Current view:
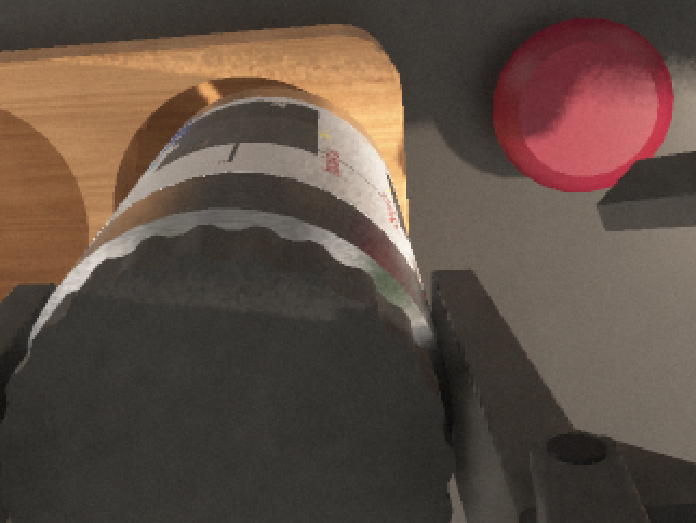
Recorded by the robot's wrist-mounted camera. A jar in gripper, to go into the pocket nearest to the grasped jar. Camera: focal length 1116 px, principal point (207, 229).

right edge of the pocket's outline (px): (379, 212)
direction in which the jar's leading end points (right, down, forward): [0.10, -0.25, 0.96]
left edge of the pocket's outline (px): (113, 207)
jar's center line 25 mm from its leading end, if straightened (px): (267, 237)
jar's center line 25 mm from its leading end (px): (266, 237)
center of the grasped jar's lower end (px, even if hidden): (272, 206)
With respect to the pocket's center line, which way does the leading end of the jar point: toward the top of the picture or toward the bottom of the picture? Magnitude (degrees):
0°
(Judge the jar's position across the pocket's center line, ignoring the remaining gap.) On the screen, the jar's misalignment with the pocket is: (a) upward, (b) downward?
(a) upward
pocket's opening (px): (245, 210)
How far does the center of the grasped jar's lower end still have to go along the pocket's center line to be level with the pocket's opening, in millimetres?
Can't tell exactly from nearly end-on: probably 0 to 22 mm. A look from the side would settle it.
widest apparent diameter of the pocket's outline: 266 px
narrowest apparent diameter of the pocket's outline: 257 px
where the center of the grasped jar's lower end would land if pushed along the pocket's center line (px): (273, 200)
